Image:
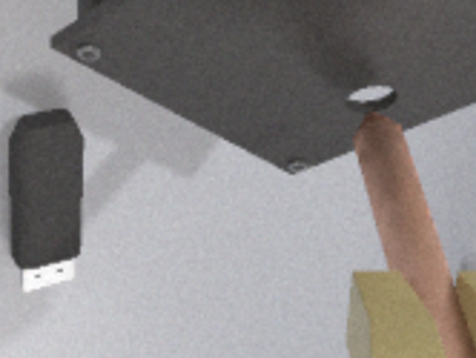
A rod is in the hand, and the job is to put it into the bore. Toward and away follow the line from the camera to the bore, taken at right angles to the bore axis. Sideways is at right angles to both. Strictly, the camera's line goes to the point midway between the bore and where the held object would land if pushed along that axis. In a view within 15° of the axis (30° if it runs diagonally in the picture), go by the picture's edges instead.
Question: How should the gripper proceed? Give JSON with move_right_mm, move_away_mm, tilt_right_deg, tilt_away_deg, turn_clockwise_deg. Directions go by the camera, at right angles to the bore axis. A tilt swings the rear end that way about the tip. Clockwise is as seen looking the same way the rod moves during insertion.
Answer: {"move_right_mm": 0.7, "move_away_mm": 2.1, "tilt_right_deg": -4, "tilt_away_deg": 10, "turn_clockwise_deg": 0}
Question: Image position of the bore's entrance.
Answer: [371, 100]
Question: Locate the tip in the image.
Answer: [371, 114]
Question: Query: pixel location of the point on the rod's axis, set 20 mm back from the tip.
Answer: [394, 191]
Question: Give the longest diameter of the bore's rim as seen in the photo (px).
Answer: 52
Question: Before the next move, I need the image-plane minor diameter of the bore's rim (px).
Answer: 25
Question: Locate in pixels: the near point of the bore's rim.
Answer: [369, 87]
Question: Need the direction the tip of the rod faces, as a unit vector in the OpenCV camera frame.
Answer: [-0.01, -0.74, 0.67]
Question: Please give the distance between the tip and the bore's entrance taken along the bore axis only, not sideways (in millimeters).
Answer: 5
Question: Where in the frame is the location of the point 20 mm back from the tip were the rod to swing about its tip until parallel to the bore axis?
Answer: [388, 200]
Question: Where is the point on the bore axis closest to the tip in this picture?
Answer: [375, 118]
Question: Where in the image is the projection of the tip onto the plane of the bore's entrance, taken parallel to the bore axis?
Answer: [367, 95]
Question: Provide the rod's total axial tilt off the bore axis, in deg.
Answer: 10.7
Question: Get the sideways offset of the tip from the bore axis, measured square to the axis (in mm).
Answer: 2
